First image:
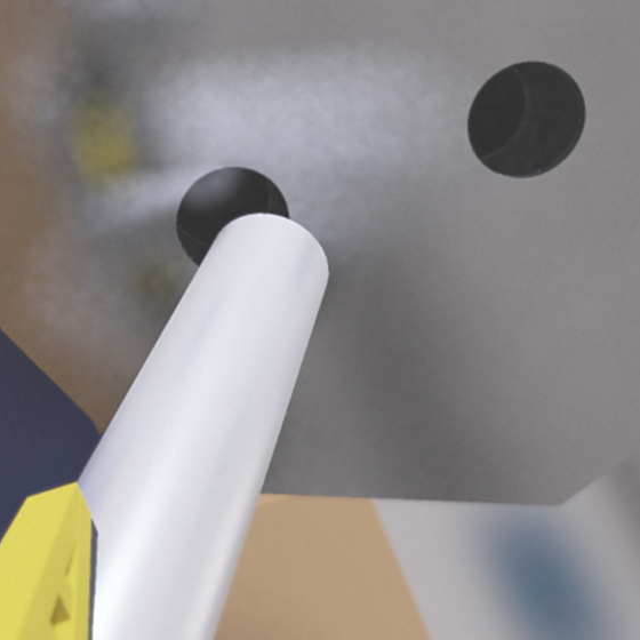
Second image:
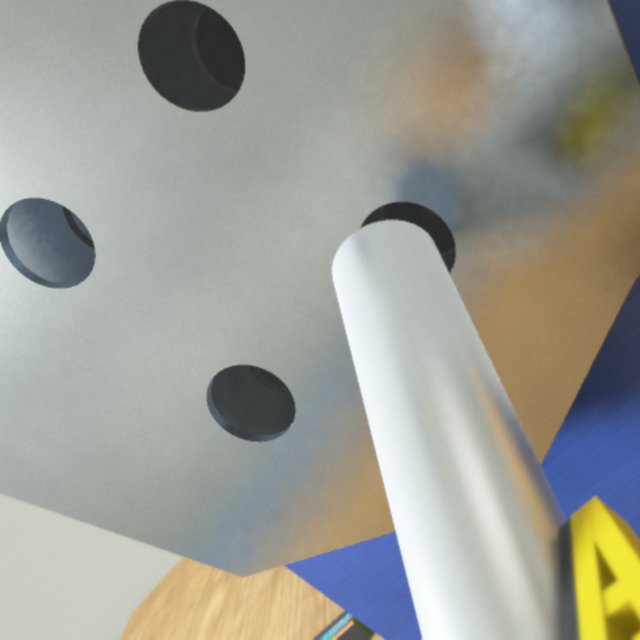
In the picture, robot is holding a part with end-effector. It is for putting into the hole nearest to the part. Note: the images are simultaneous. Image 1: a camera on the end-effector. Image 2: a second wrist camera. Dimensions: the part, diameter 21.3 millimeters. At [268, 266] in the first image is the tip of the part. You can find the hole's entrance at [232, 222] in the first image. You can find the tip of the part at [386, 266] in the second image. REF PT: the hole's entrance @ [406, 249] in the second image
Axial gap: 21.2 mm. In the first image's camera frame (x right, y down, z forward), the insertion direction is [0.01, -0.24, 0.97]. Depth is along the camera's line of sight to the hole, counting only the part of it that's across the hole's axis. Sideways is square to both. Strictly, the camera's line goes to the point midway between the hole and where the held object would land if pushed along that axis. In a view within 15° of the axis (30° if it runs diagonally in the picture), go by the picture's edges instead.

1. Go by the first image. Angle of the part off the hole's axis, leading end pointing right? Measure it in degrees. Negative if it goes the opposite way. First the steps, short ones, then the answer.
Leading end at [268, 266]
50 mm back along its center line: [181, 464]
If it were straight, that would be at [335, 386]
The difference has a component of 177.8 px left
At about 7.95 px/mm, that's 177.8 / 7.95 = 22.4 mm
Its back end leans asin(22.4 / 50) = 27° that way, so its leading end points right
Answer: 27
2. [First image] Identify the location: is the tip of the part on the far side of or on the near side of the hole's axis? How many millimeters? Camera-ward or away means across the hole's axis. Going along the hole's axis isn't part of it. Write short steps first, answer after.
The first image: leading end at [268, 266], hole at [232, 222]
The second image: leading end at [386, 266], hole at [406, 249]
Let g be the gap along the axis, d the offset away from the first image's camera, and s the offset to the right in the first image
s ≈ 2.1 mm
In the first image it looks 9.8 mm out along the axis: 0.26 g + 0.96 d - 0.02 s = 9.8
In the second image it looks 4.8 mm out along the axis: 0.42 g - 0.9 d - 0.08 s = 4.8
Solving: g = 21.4 mm, d = 4.5 mm
Answer: far side, 4.5 mm
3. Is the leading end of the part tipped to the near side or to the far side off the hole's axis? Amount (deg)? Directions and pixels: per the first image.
near side, 4 deg
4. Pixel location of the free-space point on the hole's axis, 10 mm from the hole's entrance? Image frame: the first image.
[238, 234]
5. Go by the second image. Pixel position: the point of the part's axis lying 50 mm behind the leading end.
[454, 453]
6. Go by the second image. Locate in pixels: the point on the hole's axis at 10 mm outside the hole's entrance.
[396, 266]
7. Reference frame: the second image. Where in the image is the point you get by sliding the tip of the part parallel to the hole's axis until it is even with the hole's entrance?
[408, 229]
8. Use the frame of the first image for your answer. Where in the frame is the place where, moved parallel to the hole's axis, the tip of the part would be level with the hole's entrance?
[251, 236]
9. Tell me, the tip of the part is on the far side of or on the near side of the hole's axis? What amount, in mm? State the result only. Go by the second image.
near side, 4.6 mm
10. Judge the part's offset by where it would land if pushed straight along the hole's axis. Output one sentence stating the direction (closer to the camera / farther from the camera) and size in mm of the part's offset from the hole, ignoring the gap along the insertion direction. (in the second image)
The part is 4.6 mm closer to the camera.
